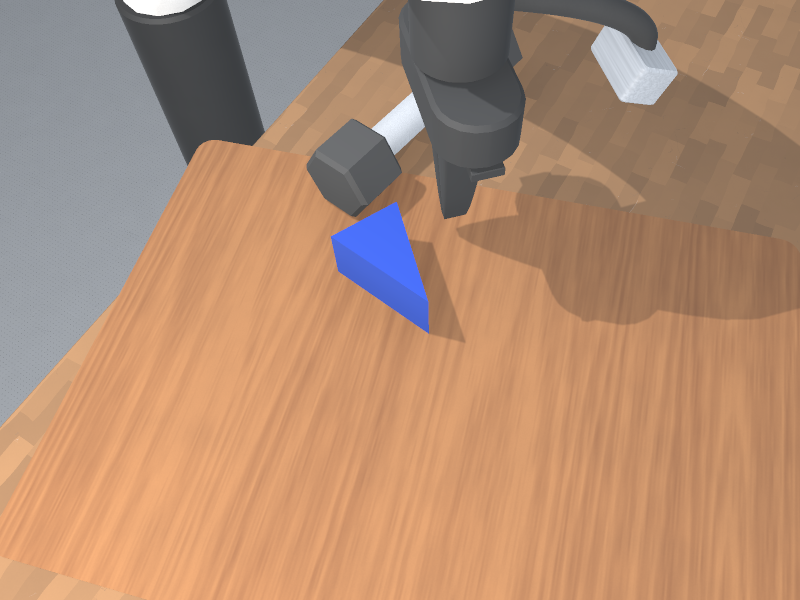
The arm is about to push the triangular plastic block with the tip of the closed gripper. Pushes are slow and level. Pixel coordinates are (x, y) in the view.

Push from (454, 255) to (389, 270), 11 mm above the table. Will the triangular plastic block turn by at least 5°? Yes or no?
No
